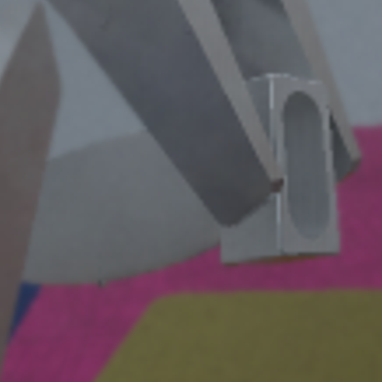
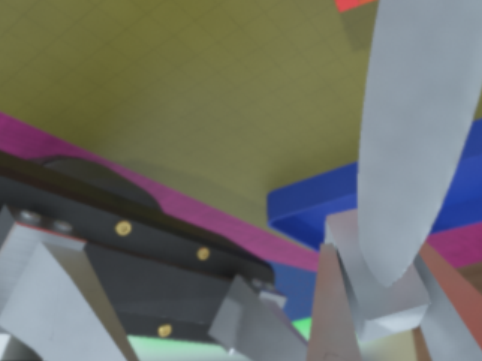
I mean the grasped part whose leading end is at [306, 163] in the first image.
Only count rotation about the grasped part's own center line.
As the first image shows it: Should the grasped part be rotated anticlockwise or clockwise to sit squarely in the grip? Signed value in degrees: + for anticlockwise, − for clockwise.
12
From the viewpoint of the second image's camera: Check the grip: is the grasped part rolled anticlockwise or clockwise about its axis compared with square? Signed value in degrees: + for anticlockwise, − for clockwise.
12
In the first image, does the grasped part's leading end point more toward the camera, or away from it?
Toward
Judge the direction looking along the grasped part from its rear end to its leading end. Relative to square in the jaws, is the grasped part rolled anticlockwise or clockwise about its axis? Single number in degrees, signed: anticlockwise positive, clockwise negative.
12
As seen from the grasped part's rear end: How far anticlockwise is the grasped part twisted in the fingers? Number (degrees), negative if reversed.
12
